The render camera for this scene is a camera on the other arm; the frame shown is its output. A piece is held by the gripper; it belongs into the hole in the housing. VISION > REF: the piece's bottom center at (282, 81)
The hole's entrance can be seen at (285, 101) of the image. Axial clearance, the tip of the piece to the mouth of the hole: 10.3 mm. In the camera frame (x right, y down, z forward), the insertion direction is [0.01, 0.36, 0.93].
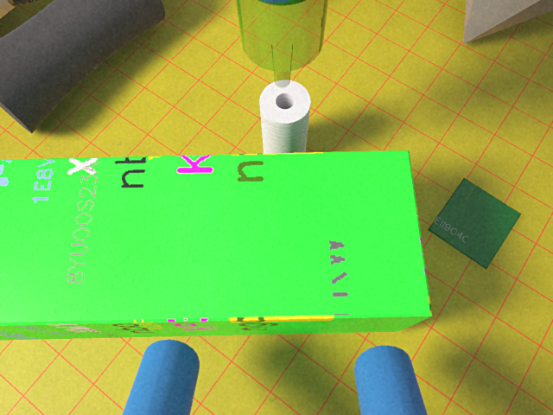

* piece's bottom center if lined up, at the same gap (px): (285, 79)
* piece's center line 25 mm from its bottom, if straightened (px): (282, 12)
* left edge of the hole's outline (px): (275, 101)
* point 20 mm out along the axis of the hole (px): (285, 56)
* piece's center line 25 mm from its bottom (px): (282, 12)
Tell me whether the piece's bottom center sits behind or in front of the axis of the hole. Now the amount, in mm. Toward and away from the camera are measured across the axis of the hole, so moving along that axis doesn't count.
in front, 0.5 mm
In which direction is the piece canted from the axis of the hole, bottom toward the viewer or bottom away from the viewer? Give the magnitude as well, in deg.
0°
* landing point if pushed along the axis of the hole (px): (282, 102)
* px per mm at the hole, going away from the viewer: 2.8
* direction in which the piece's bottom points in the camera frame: [0.01, 0.36, 0.93]
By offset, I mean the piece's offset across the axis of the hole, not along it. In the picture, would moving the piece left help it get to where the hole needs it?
No
